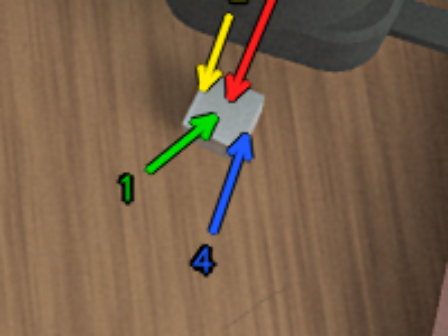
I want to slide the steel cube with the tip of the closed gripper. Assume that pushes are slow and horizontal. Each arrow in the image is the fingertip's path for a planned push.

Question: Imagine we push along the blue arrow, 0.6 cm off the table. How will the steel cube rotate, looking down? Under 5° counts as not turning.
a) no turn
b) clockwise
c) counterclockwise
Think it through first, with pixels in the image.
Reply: The push goes from (213, 230) to (245, 137).
In the image, it goes mostly up.
The center of mass is at (223, 118).
The push's line passes right of the center of mass.
Pushing up, right of the center of mass, turns it counterclockwise.
Answer: c
